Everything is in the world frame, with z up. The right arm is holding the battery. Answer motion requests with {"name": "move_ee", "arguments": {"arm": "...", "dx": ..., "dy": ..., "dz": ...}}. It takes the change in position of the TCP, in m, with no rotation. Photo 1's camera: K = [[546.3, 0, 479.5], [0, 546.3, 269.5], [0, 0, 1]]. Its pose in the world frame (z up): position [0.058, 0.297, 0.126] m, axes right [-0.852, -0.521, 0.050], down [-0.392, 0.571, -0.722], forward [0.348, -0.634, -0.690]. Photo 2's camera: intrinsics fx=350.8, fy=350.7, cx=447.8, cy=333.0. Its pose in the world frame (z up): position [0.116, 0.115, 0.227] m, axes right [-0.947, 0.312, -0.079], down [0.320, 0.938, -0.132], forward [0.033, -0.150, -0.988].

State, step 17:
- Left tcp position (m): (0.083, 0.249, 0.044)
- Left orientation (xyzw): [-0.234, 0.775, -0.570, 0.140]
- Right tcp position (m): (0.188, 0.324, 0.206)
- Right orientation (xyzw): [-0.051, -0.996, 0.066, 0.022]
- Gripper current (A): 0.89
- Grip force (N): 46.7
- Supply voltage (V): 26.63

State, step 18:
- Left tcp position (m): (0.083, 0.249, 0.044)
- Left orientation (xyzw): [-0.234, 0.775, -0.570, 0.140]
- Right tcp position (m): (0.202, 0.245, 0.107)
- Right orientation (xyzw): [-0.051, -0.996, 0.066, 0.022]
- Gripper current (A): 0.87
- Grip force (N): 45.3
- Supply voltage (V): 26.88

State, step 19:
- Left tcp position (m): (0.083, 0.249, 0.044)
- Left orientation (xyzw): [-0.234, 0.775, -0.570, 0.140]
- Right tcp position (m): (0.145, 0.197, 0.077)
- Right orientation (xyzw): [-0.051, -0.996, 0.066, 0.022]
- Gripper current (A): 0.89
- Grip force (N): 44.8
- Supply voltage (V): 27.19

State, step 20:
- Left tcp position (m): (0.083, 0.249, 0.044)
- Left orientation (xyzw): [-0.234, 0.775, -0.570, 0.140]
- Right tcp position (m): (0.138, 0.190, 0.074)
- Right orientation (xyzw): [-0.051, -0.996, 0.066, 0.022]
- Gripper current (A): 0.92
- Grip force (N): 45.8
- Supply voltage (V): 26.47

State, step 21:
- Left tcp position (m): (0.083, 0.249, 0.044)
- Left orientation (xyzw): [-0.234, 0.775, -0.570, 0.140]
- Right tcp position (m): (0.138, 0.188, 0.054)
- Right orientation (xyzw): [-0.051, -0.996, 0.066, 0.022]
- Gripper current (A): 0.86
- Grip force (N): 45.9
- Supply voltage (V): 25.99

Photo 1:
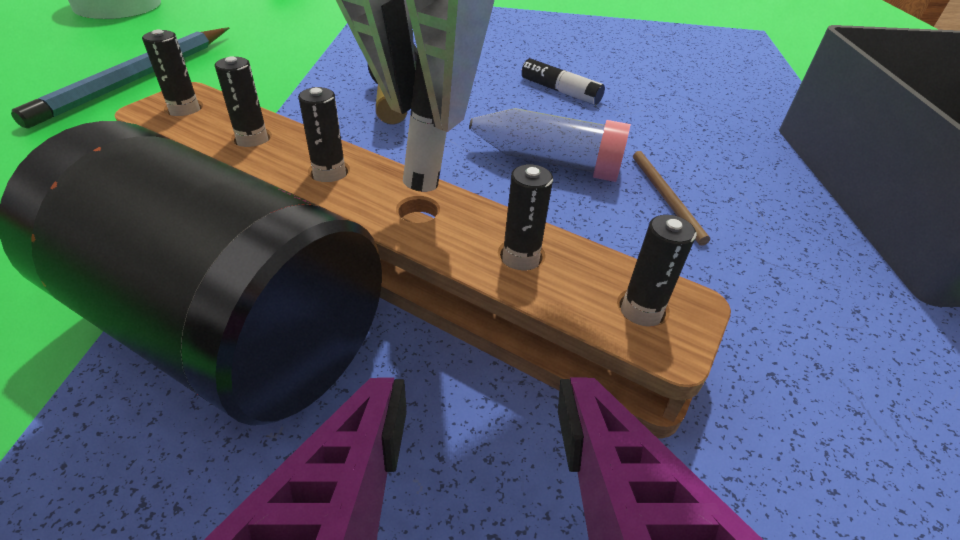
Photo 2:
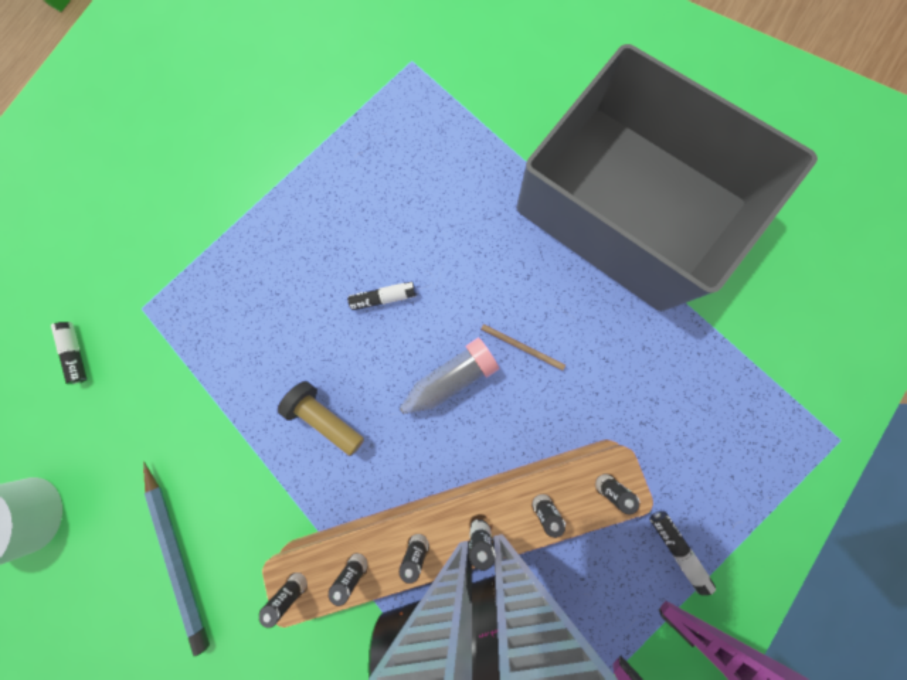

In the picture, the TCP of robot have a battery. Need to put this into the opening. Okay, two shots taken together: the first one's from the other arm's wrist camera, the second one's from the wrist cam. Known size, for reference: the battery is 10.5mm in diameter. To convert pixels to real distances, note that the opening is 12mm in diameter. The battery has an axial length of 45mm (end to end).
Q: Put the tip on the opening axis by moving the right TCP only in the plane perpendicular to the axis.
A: {"name": "move_ee", "arguments": {"arm": "right", "dx": 0.000, "dy": 0.001, "dz": 0.000}}
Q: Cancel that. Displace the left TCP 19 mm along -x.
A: {"name": "move_ee", "arguments": {"arm": "left", "dx": -0.019, "dy": 0.000, "dz": 0.000}}
